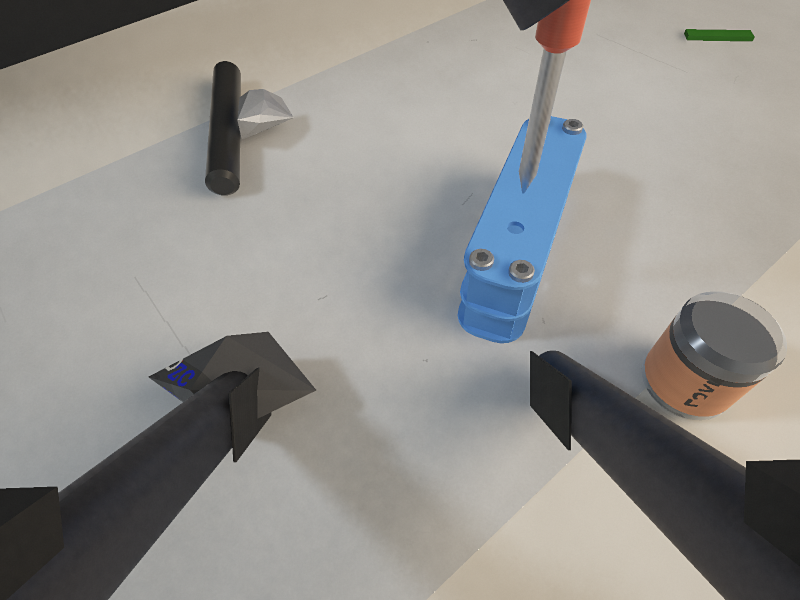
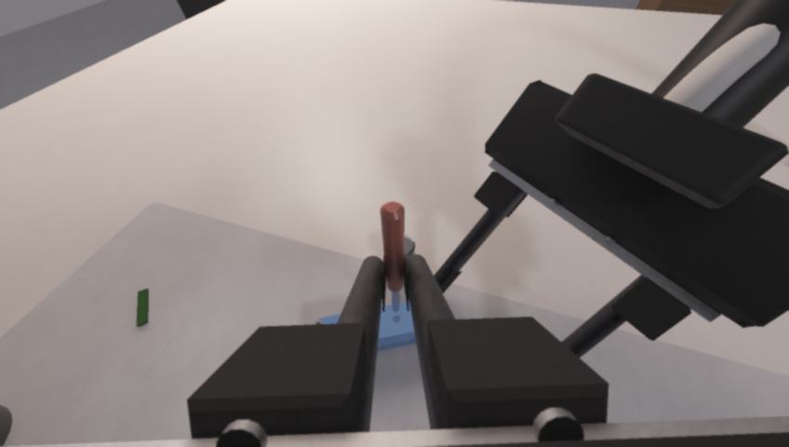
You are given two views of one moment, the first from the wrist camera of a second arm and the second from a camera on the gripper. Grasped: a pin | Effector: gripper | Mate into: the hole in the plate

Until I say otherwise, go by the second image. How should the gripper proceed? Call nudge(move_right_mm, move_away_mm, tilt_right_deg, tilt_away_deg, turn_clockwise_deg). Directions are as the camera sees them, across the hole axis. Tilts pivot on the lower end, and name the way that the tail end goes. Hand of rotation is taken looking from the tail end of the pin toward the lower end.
nudge(0.1, 0.0, 0, 0, 0)
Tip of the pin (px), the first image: [523, 192]
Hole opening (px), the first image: [515, 227]
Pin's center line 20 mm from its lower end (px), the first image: [537, 129]
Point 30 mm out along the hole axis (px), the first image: [534, 141]
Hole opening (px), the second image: [396, 319]
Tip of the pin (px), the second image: [396, 312]
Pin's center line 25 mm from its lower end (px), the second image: [395, 296]
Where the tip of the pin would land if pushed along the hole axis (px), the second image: [396, 319]
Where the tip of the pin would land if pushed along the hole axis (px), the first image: [515, 227]
